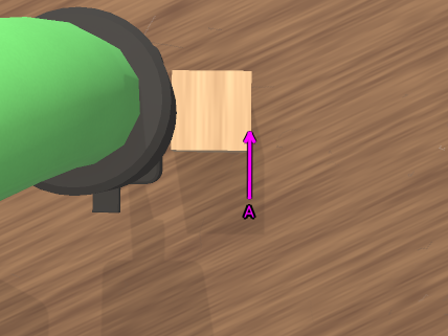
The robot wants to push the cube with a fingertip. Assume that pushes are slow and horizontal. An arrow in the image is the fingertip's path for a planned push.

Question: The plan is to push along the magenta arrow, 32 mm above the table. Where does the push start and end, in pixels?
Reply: From (249, 197) to (249, 133)

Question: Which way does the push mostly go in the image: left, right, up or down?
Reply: up

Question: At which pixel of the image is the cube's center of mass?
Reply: (210, 113)

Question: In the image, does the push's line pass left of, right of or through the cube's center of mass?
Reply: Right of it

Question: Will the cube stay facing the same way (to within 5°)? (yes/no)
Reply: no
